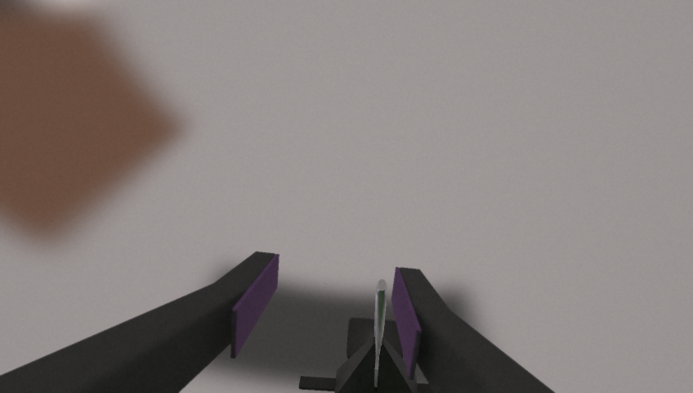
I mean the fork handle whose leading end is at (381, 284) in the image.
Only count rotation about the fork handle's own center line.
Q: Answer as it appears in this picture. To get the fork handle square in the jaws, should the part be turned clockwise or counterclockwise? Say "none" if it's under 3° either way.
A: counterclockwise
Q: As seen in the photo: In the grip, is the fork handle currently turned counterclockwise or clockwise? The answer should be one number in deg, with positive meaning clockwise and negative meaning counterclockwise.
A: 6.5
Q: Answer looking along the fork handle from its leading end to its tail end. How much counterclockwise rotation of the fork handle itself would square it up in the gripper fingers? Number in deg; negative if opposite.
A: 6.5
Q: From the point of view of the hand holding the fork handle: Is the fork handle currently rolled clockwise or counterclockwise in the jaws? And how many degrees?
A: 6.5° counterclockwise
